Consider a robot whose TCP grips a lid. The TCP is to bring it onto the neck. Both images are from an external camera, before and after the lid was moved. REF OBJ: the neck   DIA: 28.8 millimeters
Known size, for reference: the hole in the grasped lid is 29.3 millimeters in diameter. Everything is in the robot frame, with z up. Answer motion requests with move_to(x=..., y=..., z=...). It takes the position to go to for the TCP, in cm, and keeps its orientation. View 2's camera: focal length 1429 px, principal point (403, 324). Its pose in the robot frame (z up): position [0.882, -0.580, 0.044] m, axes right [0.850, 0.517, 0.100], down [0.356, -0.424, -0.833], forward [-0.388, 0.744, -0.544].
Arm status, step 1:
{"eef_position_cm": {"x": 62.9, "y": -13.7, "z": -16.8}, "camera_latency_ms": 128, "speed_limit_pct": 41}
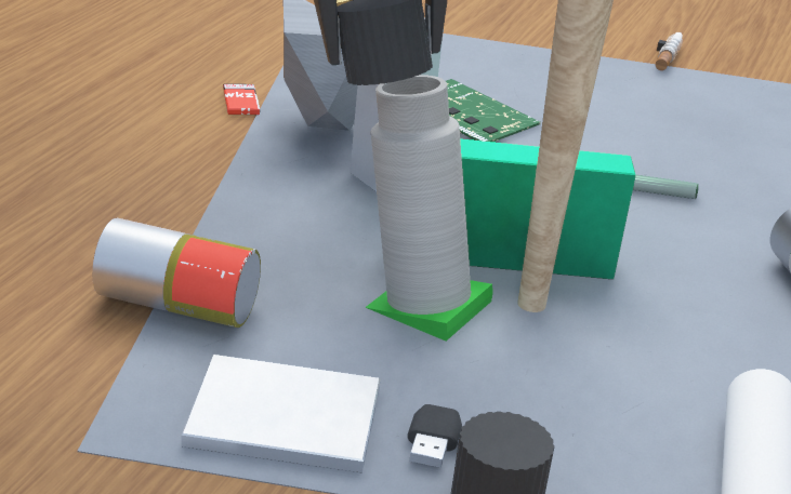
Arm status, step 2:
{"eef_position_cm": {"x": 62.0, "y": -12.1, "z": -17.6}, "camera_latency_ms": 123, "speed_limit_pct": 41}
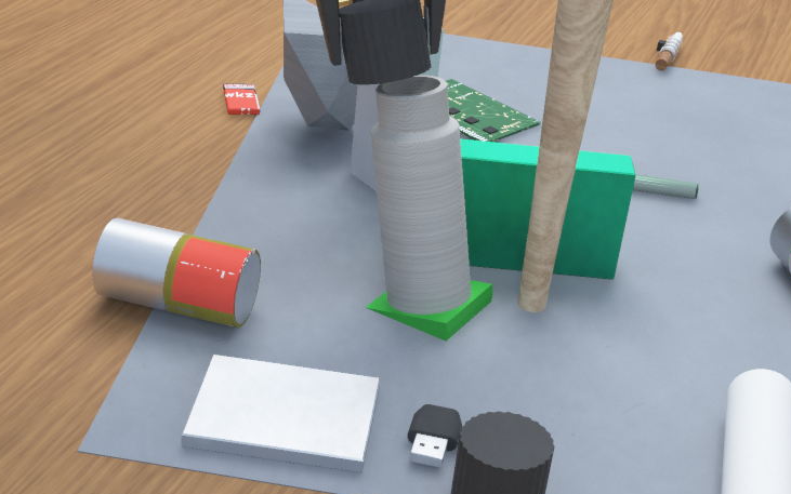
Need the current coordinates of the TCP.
{"x": 62.0, "y": -12.1, "z": -17.6}

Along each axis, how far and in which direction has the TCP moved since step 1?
{"x": -0.9, "y": 1.6, "z": -0.8}
